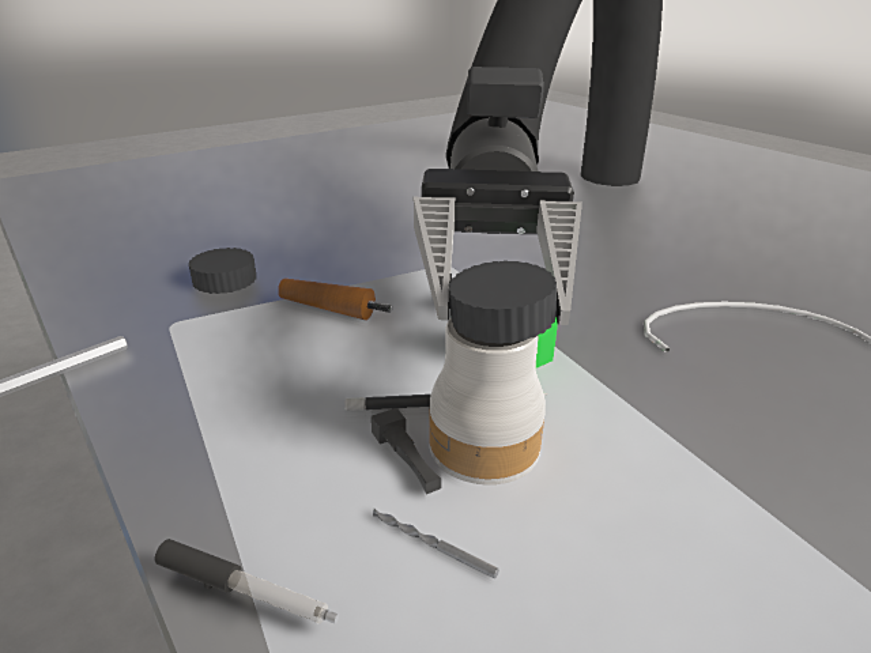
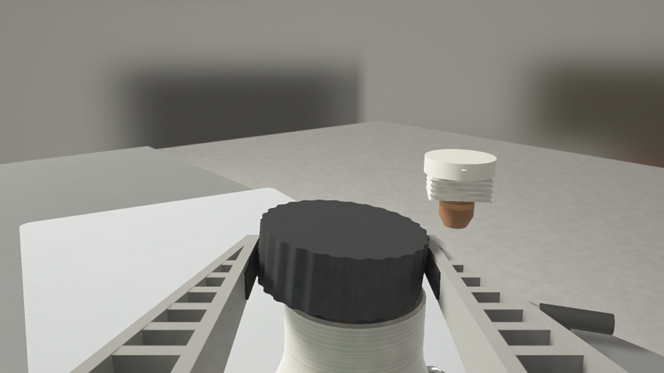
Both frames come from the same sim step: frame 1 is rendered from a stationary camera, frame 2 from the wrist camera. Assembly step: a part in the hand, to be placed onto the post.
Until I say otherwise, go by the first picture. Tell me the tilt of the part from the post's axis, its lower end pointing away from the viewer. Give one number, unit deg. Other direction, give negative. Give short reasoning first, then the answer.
If it were straight, the part would be seen about 61° from end-on
It's seen about 60° from end-on
Its rear end leans 61 - 60 = 1° toward the viewer, so its lower end points away from the viewer
Answer: 1
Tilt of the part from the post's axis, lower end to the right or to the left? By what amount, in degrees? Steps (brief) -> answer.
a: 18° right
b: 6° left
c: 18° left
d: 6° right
Lower end at (503, 315)
10 mm back along its center line: (502, 297)
If it were straight, that would be at (504, 297)
The difference has a component of 2.1 px to the left
At about 2.07 px/mm, that's 2.1 / 2.07 = 1.0 mm
Its rear end leans asin(1.0 / 10) = 6° that way, so its lower end points to the right
Answer: d
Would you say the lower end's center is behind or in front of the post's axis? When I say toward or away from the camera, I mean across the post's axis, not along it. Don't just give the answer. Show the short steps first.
The first picture: lower end at (503, 315), post at (492, 326)
The second picture: lower end at (338, 278), post at (354, 288)
Let g be the gap along the axis, d the offset away from the first picture's camera, and s the offset to the right in the first picture
s ≈ 5.0 mm
In the first picture it looks 5.8 mm out along the axis: 0.87 g + 0.5 d = 5.8
In the second picture it looks 3.0 mm out along the axis: 0.89 g - 0.45 d + 0.01 s = 3.0
Solving: g = 4.9 mm, d = 3.1 mm
Answer: Behind
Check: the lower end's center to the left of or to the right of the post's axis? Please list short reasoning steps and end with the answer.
Lower end at (503, 315), post at (492, 326)
Gap along the axis ≈ 4.9 mm
Pushed straight on, it lands at (502, 324)
Its miss has a component of 10.1 px to the right
Scale that way ≈ 2.03 px/mm
Offset = 10.1 / 2.03 = 5.0 mm
Answer: Right
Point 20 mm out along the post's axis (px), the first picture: (494, 290)
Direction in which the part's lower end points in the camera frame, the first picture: [0.09, 0.86, 0.50]
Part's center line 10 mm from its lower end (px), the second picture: (342, 249)
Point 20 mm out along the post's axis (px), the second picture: (355, 230)
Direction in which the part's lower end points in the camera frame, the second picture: [-0.11, 0.96, 0.26]
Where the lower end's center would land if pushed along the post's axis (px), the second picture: (338, 292)
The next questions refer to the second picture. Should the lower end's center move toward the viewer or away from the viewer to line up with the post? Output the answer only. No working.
Away
